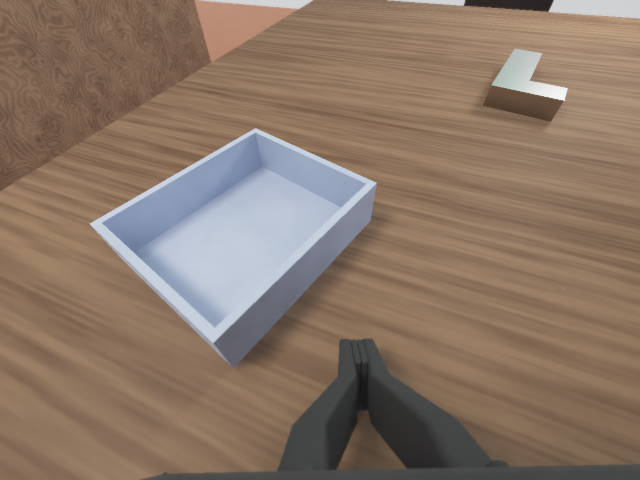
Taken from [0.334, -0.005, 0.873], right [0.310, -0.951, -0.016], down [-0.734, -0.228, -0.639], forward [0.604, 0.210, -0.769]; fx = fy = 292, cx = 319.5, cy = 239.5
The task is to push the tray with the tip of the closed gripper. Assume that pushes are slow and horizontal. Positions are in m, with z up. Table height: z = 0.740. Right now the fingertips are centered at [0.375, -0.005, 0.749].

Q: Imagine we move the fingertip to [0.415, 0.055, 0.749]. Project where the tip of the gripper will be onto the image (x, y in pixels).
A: [264, 251]

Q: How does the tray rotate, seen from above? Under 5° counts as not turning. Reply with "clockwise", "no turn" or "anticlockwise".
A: no turn

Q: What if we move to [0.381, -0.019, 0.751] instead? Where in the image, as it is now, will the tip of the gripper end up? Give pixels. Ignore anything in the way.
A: [394, 356]
